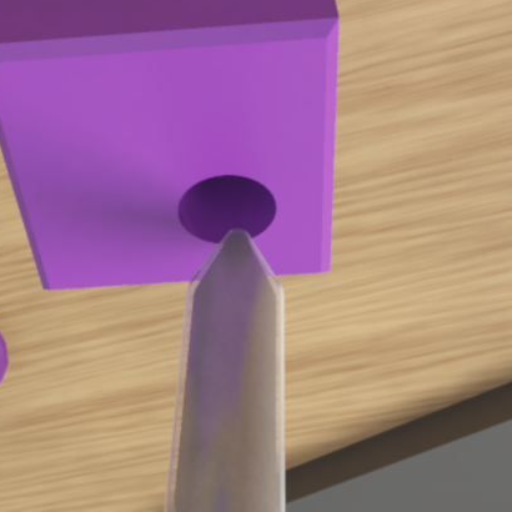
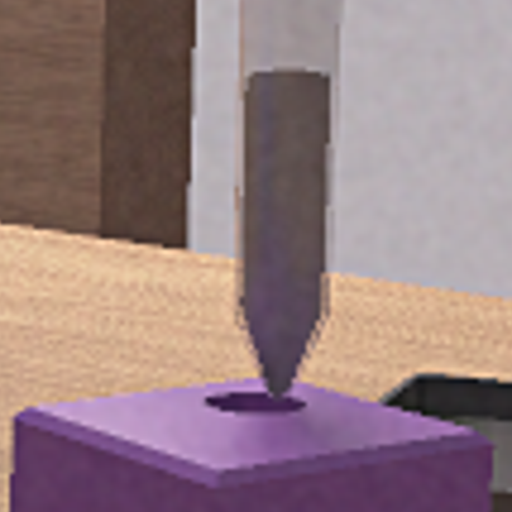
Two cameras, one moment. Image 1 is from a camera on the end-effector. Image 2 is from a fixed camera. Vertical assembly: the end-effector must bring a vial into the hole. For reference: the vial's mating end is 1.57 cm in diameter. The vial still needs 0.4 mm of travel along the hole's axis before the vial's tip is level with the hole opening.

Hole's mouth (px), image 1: (227, 210)
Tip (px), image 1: (237, 237)
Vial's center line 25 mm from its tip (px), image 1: (232, 347)
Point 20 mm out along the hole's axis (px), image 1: (232, 304)
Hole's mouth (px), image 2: (254, 403)
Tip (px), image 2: (278, 395)
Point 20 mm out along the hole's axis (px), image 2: (260, 281)
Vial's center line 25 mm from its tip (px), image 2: (283, 247)
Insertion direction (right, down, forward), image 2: [-0.02, 0.96, 0.29]
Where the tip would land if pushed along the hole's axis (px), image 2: (278, 397)
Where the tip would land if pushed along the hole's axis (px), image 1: (237, 235)
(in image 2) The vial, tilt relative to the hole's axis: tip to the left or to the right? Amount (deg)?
1° right
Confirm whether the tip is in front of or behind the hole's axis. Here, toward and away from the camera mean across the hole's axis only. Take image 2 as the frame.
Behind
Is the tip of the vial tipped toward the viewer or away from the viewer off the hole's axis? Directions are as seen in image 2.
Away
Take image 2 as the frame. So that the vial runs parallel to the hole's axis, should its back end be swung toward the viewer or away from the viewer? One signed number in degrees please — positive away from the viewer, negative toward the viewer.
7
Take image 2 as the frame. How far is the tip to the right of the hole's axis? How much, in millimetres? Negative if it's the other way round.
3.9
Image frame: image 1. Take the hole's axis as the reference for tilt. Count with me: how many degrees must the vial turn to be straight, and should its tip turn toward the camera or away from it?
5 degrees, toward the camera.
